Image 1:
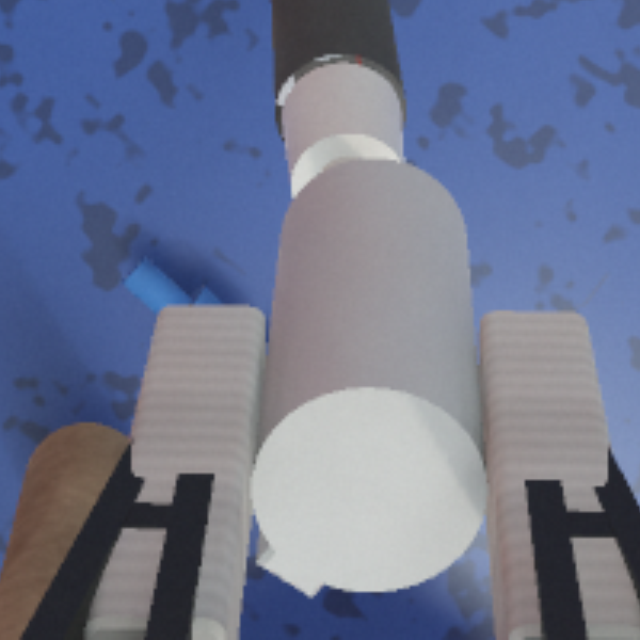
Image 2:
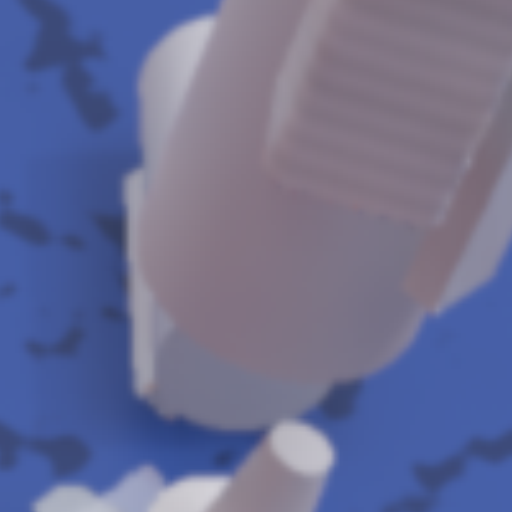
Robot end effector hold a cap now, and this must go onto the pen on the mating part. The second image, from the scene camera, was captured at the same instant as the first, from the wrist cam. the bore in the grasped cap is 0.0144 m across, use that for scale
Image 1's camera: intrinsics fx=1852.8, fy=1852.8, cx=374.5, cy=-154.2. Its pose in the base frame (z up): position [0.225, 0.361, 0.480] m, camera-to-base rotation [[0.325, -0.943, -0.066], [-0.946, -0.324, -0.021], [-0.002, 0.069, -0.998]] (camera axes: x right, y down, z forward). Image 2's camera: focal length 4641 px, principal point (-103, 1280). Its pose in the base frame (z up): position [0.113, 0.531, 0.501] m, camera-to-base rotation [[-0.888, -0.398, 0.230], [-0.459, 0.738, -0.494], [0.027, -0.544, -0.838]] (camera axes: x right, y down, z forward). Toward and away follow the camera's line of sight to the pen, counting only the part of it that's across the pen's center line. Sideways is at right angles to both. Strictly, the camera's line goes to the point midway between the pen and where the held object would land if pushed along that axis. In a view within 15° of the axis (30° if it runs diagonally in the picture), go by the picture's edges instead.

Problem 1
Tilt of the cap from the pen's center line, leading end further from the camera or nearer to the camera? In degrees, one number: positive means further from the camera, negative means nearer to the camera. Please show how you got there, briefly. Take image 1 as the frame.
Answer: Leading end at (373, 241)
30 mm back along its center line: (370, 425)
If it were straight, that would be at (399, 455)
The difference has a component of 31.1 px nearer to the camera
At about 10.33 px/mm, that's 31.1 / 10.33 = 3.0 mm
Its rear end leans asin(3.0 / 30) = 6° that way, so its leading end points further from the camera
Final answer: 6
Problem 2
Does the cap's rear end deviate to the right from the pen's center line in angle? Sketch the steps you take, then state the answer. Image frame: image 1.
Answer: Leading end at (373, 241)
30 mm back along its center line: (370, 425)
If it were straight, that would be at (399, 455)
The difference has a component of 25.3 px to the left
At about 12.73 px/mm, that's 25.3 / 12.73 = 2.0 mm
Its rear end leans asin(2.0 / 30) = 4° that way, so its leading end points to the right
Final answer: no
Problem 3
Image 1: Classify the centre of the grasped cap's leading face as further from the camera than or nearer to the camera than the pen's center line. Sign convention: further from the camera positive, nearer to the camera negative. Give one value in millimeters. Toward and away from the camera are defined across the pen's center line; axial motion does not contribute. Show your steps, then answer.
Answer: Image 1: leading end at (373, 241), pen at (353, 234)
Image 2: leading end at (278, 269), pen at (301, 447)
Let g be the gap along the axis, d the offset away from image 1's camera, and s the offset to the right in image 1
s ≈ 1.9 mm
In image 1 it looks 0.9 mm out along the axis: 0.55 g + 0.84 d - 0.01 s = 0.9
In image 2 it looks 8.0 mm out along the axis: 0.77 g + 0.24 d + 0.59 s = 8.0
Solving: g = 10.8 mm, d = -6.0 mm
Final answer: -6.0
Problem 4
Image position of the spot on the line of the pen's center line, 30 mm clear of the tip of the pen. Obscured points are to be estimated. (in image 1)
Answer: (373, 430)
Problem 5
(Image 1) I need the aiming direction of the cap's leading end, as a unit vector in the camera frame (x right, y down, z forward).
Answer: [0.01, -0.28, 0.96]
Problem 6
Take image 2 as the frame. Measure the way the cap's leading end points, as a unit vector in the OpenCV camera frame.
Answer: [-0.23, 0.50, 0.84]
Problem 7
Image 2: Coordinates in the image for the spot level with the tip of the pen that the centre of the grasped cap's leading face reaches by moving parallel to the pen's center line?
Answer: (206, 398)
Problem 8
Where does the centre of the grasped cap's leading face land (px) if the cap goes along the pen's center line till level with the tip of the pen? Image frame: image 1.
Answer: (366, 180)
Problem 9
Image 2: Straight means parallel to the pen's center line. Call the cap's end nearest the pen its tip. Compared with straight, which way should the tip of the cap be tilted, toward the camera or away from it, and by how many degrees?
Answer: Toward the camera, 6°
